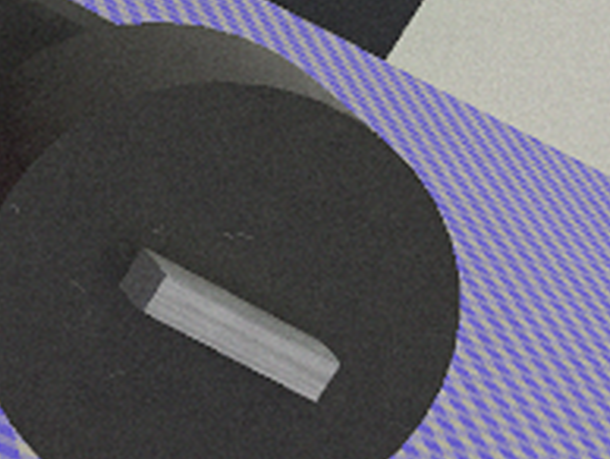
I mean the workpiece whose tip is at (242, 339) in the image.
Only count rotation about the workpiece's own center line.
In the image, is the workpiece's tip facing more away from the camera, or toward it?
toward
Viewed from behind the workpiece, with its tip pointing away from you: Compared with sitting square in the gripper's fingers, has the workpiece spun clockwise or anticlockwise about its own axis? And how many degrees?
5.7° anticlockwise
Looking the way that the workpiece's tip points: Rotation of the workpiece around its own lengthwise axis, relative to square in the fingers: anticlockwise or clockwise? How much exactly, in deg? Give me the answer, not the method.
5.7° anticlockwise
